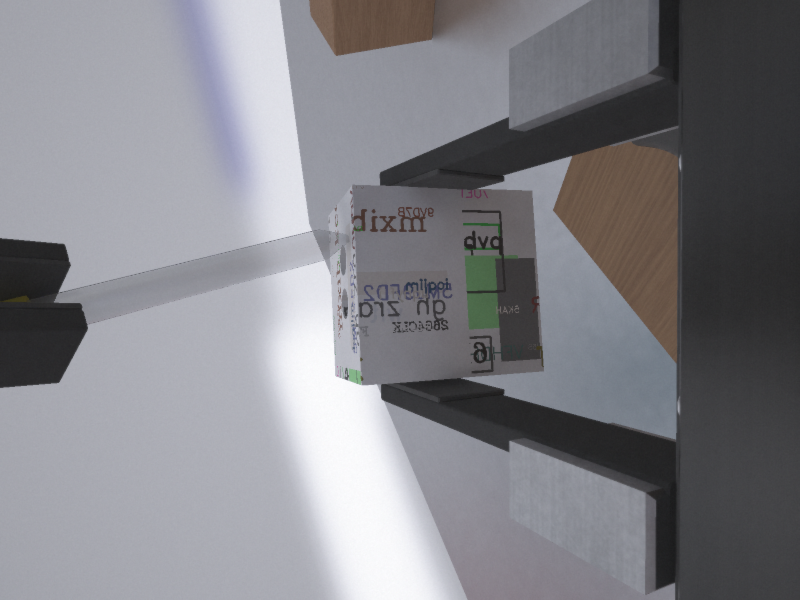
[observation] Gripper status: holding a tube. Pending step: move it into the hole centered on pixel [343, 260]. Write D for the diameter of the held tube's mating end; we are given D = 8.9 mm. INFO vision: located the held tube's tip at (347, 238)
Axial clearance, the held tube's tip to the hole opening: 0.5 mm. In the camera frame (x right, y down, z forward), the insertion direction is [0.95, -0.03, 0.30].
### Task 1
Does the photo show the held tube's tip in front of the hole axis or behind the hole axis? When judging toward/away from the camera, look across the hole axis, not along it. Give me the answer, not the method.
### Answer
In front
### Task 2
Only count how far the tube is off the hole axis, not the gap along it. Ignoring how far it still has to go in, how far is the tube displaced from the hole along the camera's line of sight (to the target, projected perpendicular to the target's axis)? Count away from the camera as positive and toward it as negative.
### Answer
-9.6 mm
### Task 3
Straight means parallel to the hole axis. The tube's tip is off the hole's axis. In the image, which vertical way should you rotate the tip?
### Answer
Down
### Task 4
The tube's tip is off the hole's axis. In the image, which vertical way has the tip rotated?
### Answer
Up
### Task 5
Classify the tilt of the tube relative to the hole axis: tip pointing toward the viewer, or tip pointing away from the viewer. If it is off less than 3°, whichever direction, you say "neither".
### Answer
Away
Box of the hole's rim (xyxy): [340, 244, 346, 275]
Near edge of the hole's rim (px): (346, 260)
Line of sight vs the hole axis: 79°
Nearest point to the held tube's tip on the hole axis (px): (341, 260)
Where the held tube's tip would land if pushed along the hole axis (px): (349, 238)
